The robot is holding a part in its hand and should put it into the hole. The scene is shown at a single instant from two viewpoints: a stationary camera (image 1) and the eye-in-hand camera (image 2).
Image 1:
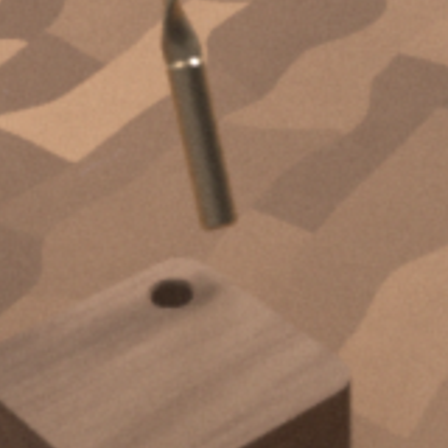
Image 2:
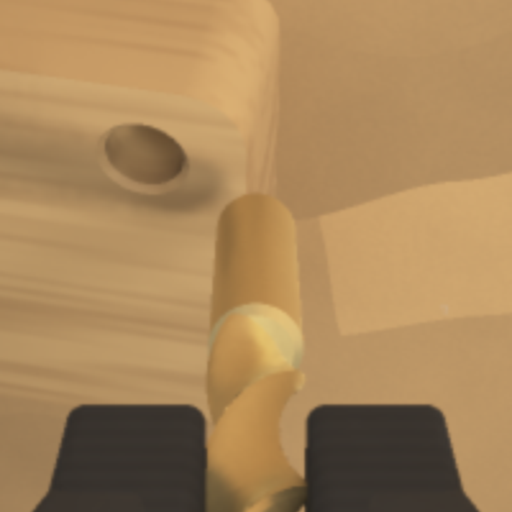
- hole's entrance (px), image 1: (171, 293)
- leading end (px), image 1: (220, 227)
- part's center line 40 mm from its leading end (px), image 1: (180, 44)
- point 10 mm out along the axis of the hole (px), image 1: (168, 254)
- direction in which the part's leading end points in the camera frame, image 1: [0.21, 0.97, 0.07]
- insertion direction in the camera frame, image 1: [0.04, 0.84, 0.54]
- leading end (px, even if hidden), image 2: (255, 228)
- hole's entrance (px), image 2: (142, 159)
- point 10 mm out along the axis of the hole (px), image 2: (121, 221)
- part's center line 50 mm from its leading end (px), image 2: (255, 413)
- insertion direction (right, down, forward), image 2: [0.19, -0.74, 0.64]
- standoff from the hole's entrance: 9.4 mm
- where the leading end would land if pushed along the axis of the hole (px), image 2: (271, 169)
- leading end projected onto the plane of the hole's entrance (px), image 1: (222, 262)
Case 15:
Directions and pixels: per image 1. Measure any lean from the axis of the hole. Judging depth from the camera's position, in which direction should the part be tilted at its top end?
Toward the camera's position
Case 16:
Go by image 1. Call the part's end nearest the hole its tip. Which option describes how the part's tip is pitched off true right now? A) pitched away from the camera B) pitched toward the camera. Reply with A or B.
B
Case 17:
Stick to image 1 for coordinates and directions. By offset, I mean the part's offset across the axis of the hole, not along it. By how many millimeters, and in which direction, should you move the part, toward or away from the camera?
9.8 mm toward the camera
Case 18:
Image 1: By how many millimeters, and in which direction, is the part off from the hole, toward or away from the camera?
9.8 mm away from the camera
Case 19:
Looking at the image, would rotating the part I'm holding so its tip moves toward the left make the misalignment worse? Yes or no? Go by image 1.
No
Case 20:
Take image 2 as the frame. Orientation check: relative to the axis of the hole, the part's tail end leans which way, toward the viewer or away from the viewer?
toward
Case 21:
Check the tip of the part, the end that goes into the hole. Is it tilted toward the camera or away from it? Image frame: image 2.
Away from it
